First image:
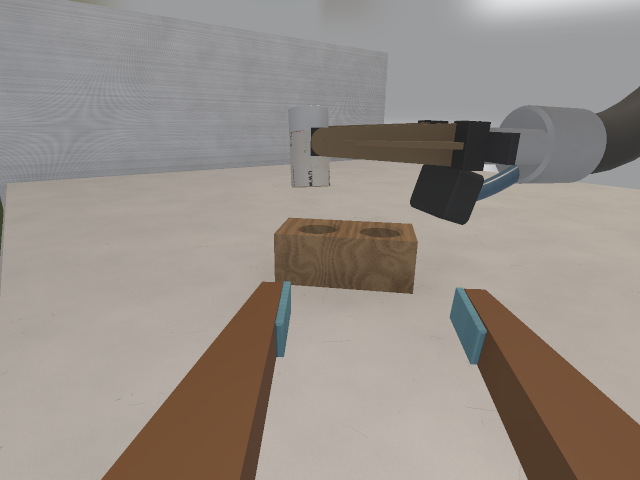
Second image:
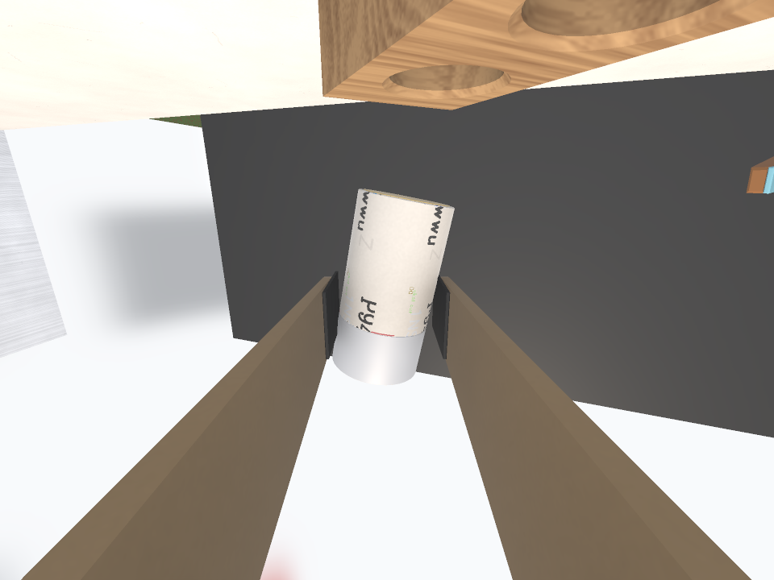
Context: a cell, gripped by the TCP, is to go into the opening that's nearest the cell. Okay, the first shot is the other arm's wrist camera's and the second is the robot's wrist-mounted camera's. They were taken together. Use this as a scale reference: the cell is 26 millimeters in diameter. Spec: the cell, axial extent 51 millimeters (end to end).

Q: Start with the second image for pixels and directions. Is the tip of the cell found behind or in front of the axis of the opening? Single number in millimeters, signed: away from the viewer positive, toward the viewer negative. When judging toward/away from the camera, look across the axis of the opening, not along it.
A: 1.4
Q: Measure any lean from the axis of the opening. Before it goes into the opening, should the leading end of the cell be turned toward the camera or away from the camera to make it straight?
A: toward
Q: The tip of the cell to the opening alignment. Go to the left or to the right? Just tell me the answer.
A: Right
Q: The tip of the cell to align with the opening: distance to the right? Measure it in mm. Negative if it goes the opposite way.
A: 8.7
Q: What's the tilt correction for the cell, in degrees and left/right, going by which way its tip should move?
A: 10° left
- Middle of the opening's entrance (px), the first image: [317, 227]
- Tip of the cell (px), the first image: [310, 186]
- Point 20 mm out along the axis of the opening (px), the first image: [317, 197]
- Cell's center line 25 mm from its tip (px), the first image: [309, 148]
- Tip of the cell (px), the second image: [406, 197]
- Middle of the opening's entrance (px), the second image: [444, 84]
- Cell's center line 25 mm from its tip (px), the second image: [389, 285]
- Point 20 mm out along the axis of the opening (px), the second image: [440, 173]
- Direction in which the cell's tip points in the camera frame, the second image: [0.18, -0.94, -0.29]
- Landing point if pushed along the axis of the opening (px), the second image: [408, 87]
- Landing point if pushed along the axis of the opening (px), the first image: [310, 224]
